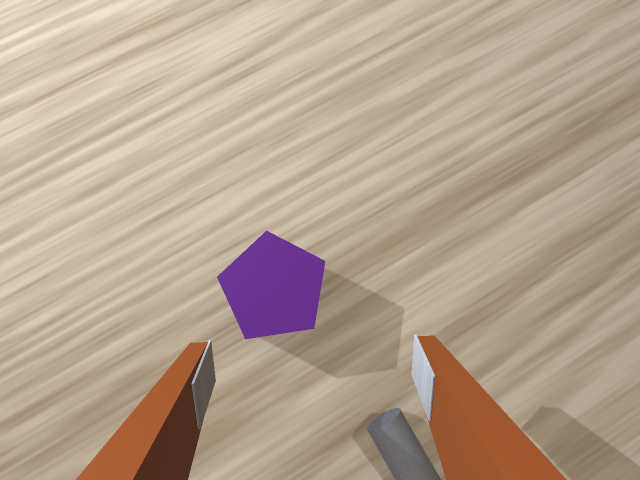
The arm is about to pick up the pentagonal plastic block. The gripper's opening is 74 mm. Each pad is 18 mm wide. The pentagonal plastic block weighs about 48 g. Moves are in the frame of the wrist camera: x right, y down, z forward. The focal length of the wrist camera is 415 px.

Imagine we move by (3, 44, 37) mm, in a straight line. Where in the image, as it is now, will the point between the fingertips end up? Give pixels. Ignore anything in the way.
(320, 429)

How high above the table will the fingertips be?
12 mm

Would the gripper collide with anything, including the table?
Yes

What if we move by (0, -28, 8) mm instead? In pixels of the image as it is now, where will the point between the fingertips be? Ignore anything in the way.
(314, 280)

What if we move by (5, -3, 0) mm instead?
(327, 350)

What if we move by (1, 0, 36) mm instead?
(317, 335)

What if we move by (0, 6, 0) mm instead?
(313, 375)
